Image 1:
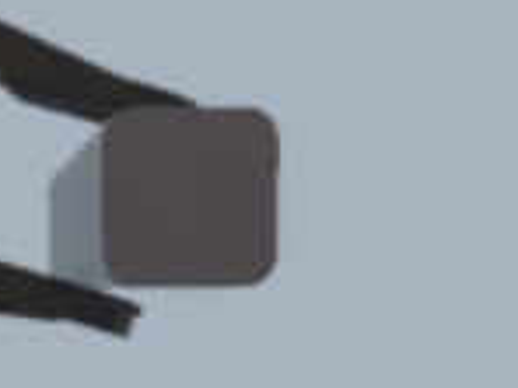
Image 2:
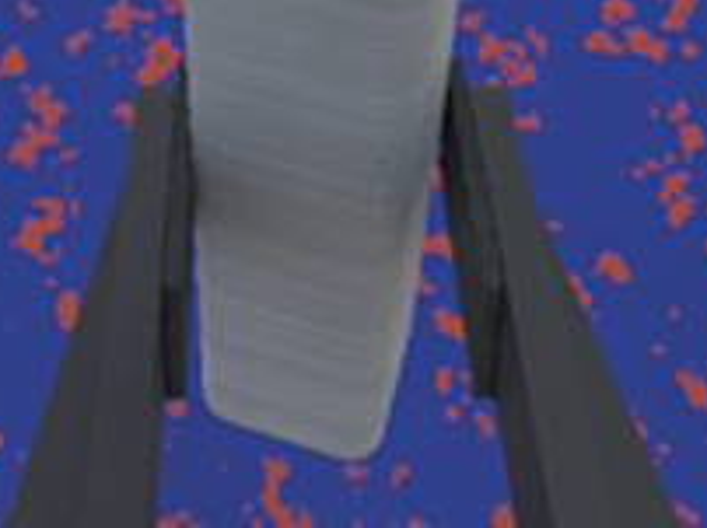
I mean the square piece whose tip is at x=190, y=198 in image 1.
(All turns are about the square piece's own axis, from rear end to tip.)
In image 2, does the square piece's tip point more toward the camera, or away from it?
away

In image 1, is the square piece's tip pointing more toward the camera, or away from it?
toward

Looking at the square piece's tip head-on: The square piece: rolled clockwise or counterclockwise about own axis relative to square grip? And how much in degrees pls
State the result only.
counterclockwise, 18 degrees

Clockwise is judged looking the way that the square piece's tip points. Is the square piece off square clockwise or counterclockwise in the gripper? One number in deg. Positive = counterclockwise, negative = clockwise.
-18
